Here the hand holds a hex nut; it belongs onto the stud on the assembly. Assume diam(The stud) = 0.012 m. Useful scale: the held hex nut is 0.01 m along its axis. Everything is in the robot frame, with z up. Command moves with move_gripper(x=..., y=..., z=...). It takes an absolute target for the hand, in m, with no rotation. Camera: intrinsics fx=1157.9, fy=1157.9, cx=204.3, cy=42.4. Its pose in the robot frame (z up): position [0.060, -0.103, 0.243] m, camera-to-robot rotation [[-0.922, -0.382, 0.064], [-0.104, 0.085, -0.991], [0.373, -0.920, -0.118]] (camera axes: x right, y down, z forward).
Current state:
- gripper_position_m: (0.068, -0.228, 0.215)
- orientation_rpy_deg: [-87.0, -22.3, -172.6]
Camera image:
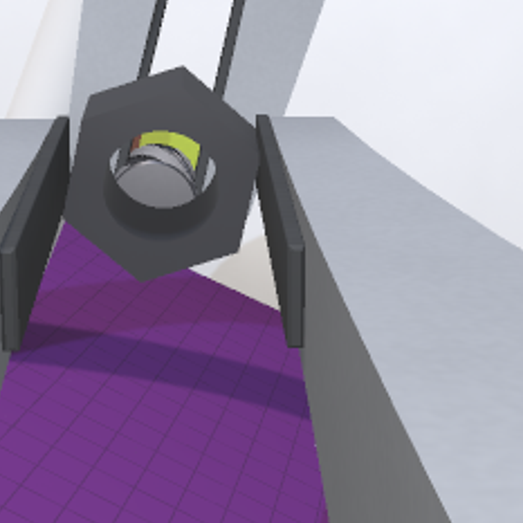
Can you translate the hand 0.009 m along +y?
move_gripper(x=0.068, y=-0.219, z=0.215)
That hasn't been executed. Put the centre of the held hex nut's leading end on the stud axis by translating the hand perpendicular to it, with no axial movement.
move_gripper(x=0.067, y=-0.227, z=0.207)
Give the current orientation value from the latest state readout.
[-87.0, -22.3, -172.6]
